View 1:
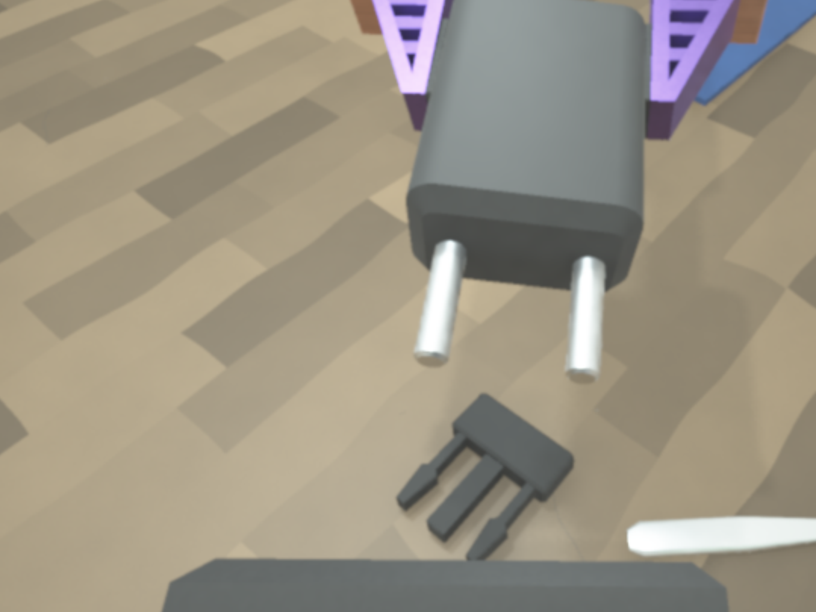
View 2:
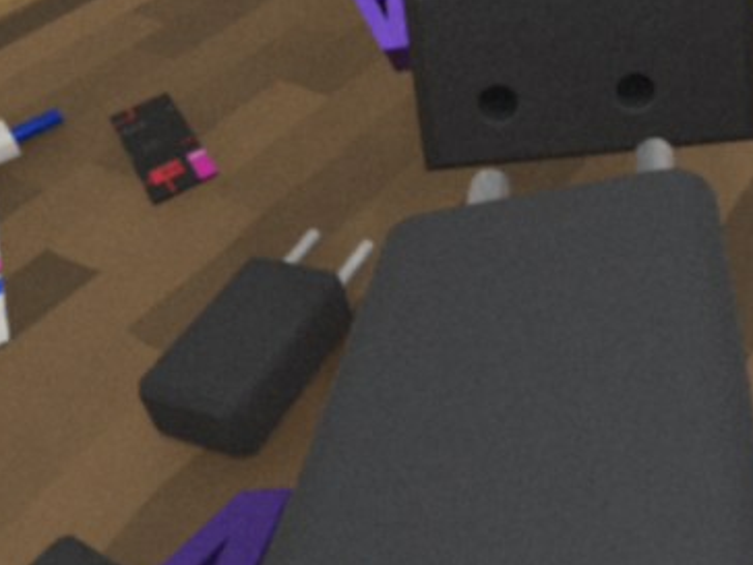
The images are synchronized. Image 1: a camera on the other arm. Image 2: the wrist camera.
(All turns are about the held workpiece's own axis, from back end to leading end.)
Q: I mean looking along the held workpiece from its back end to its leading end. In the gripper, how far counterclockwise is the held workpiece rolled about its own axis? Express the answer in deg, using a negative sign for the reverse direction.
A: 8
